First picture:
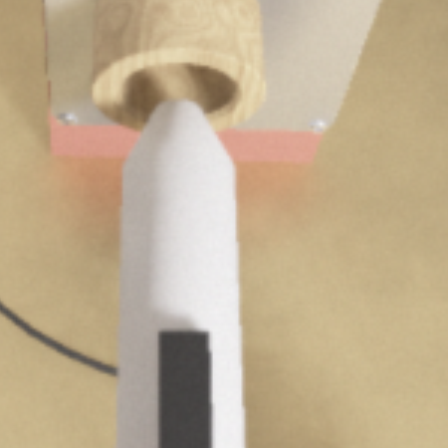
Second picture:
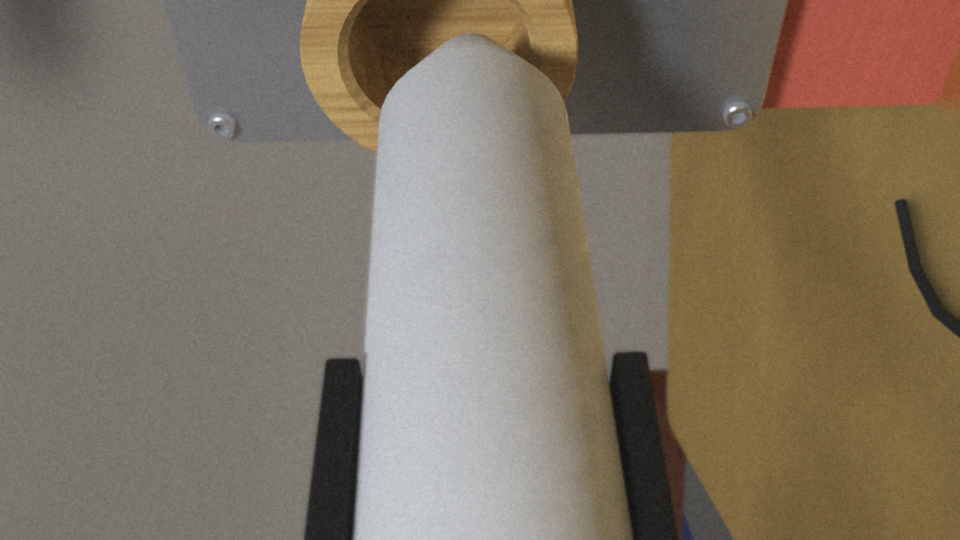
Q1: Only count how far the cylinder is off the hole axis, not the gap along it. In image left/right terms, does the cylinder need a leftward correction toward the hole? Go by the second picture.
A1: Yes
